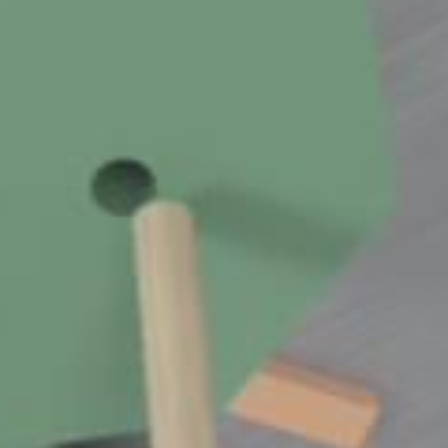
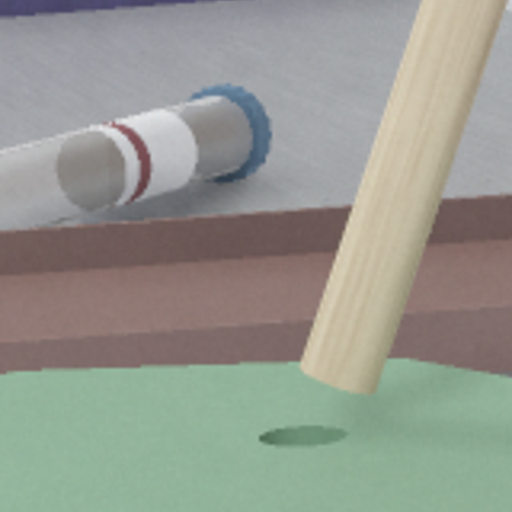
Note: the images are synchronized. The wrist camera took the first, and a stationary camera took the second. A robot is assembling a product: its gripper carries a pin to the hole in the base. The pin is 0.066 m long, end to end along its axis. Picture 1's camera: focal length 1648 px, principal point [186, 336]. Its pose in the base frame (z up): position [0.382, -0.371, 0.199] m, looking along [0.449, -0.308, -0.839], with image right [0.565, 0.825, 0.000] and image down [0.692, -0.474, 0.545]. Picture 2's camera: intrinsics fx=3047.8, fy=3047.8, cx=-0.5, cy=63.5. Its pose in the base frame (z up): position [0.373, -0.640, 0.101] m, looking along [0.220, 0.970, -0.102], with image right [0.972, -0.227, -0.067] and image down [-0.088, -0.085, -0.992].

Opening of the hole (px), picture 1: [124, 188]
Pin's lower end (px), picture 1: [162, 220]
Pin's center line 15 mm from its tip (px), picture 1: [174, 338]
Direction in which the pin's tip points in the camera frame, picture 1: [-0.09, -0.80, 0.59]
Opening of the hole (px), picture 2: [303, 436]
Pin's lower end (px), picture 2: [337, 379]
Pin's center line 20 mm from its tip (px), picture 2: [419, 135]
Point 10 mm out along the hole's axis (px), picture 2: [295, 307]
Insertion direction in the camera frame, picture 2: [0.07, 0.99, 0.10]
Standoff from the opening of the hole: 3.6 mm
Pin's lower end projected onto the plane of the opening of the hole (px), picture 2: [340, 424]
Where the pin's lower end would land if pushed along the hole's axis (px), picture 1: [163, 203]
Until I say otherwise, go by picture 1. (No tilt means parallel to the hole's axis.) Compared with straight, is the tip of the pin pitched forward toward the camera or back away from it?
The tip is pitched forward toward the camera.
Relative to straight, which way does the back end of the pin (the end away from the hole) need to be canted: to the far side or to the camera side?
Camera side
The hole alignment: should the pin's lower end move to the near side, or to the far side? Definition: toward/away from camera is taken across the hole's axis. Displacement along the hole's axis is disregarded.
Near side
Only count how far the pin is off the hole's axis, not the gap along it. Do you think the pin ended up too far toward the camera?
No
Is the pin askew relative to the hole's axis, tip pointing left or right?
Left
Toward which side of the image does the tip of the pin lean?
Left
